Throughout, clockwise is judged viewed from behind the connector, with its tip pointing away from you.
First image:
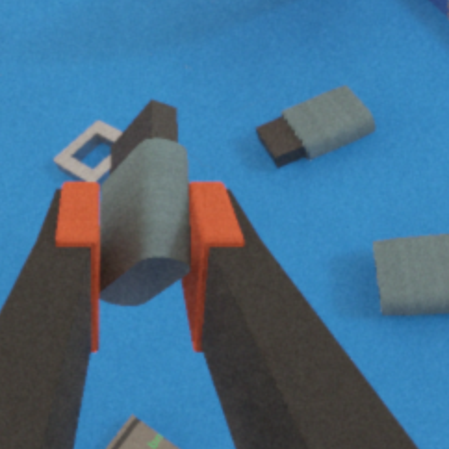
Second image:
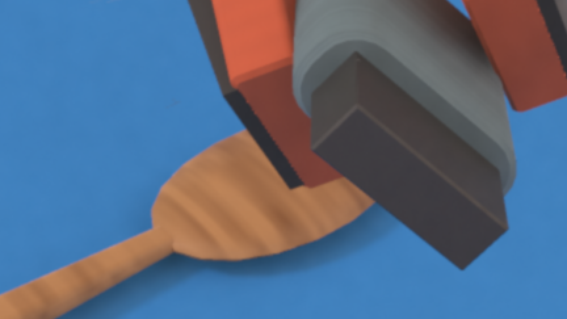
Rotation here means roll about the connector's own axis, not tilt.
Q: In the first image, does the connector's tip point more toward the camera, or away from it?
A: away
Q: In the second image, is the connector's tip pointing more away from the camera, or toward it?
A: toward
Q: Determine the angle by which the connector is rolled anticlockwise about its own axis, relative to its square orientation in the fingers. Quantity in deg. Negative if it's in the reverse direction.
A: -26
